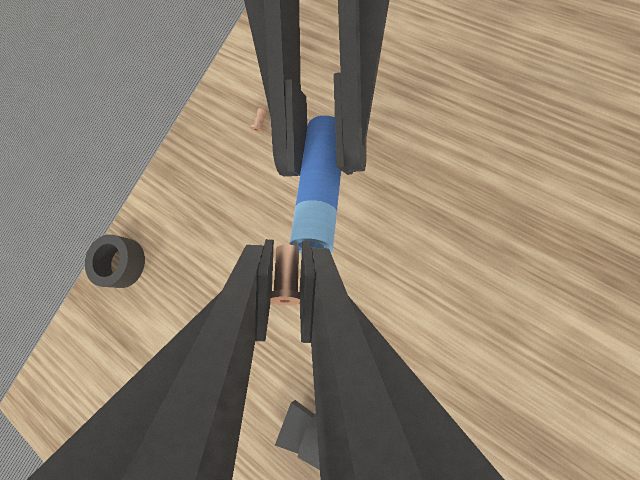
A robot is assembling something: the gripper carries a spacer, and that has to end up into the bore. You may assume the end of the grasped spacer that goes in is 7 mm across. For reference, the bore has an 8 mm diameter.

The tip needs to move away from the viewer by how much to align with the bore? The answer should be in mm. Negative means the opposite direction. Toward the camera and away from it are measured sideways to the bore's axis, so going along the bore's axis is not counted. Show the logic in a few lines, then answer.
Tip at [287, 249], bore at [311, 247]
Gap along the axis ≈ 2.3 mm
Pushed straight in, it lands at [288, 242]
Its miss has a component of 2.2 px toward the viewer
Scale that way ≈ 1.27 px/mm
Offset = 2.2 / 1.27 = 1.7 mm
So: 1.7
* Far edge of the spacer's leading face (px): [287, 253]
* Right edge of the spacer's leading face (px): [299, 249]
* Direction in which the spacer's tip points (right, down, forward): [0.02, -0.91, 0.41]
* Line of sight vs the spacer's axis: 67°
